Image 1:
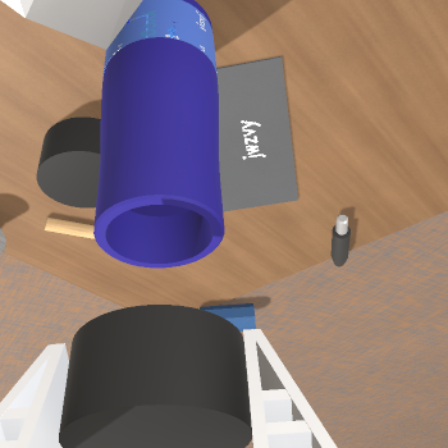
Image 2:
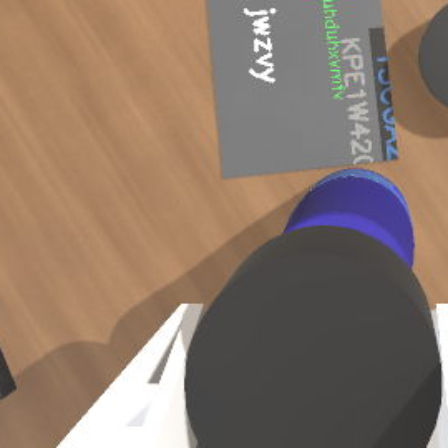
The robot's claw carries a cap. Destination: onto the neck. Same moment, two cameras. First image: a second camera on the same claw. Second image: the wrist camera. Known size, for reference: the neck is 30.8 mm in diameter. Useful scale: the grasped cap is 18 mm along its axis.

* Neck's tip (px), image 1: (159, 236)
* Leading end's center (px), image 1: (158, 346)
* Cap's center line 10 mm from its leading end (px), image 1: (157, 397)
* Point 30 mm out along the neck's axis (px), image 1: (158, 364)
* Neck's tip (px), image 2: (335, 292)
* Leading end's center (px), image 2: (324, 334)
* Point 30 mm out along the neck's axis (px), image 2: (321, 342)
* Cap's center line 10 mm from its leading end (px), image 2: (318, 360)
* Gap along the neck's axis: 26 mm
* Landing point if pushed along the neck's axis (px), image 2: (336, 291)
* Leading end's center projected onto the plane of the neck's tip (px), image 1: (159, 236)

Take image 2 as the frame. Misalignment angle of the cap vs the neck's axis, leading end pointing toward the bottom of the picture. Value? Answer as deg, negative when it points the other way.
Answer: -3

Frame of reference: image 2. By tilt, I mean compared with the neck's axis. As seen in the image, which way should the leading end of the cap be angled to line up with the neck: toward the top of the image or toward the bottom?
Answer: bottom

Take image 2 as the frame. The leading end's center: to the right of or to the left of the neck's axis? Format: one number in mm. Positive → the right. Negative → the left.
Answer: 0
